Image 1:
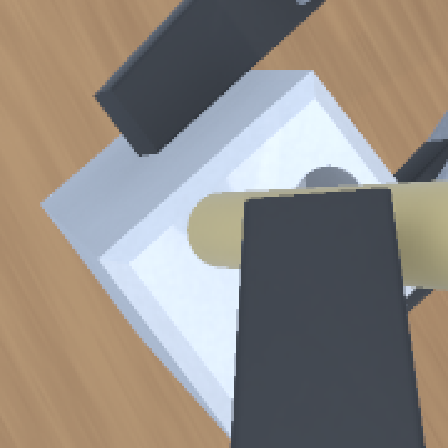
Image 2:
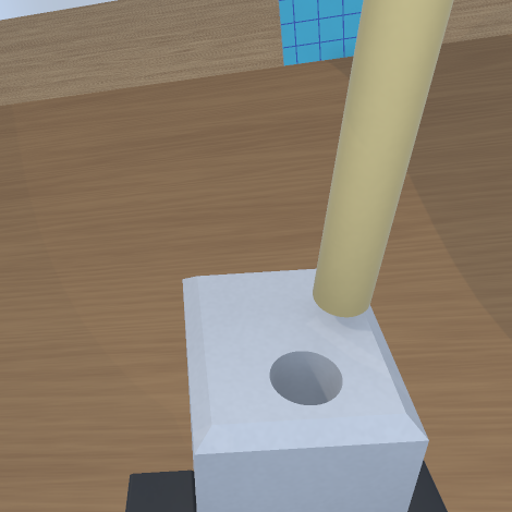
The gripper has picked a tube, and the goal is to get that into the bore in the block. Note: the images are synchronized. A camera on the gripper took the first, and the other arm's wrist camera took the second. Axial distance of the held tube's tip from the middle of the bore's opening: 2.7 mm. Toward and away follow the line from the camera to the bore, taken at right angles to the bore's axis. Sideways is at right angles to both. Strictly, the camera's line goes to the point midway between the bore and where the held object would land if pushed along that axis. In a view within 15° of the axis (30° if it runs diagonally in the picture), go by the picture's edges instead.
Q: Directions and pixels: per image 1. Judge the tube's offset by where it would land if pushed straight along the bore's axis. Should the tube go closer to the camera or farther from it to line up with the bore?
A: Farther
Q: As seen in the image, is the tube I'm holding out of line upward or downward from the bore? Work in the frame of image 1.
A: downward
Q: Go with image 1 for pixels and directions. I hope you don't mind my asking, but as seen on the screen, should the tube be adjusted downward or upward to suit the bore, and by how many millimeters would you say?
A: Upward, 6.0 mm
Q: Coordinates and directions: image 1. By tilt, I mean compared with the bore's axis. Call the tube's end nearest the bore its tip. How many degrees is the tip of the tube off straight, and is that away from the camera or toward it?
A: 3°, toward the camera
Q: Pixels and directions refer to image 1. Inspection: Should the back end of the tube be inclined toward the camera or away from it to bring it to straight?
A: The back end should be inclined 3° toward the camera.
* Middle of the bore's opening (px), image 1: (328, 206)
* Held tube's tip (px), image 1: (220, 229)
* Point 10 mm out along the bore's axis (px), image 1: (357, 215)
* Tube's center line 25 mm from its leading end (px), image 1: (308, 231)
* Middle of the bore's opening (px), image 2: (305, 377)
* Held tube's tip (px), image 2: (341, 295)
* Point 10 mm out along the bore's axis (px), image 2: (312, 311)
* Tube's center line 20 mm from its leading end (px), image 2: (370, 165)
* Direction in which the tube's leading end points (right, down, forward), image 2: [0.04, 0.72, 0.69]
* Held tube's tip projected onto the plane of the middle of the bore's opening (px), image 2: (339, 311)
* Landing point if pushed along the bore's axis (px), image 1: (215, 226)
